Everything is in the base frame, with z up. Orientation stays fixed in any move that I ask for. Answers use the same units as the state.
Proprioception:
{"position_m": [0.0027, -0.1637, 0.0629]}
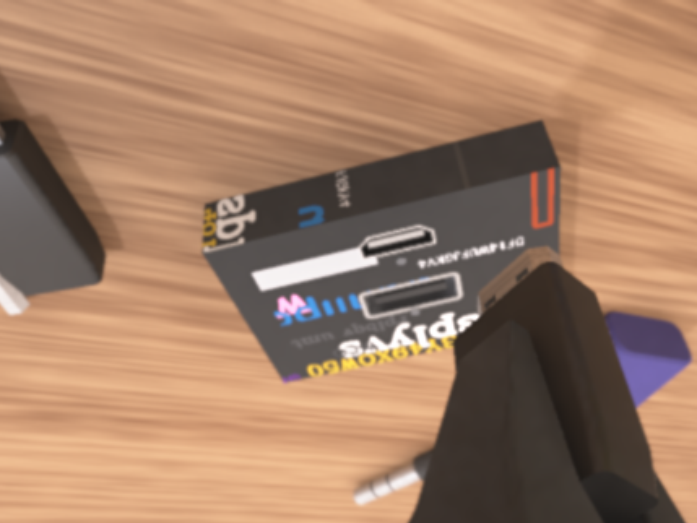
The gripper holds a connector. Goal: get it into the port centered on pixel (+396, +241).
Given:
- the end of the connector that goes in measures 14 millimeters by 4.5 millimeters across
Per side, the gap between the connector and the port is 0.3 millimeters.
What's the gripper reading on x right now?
0.0027 m
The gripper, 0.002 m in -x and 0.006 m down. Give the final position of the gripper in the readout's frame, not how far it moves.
[0.0007, -0.1637, 0.0569]
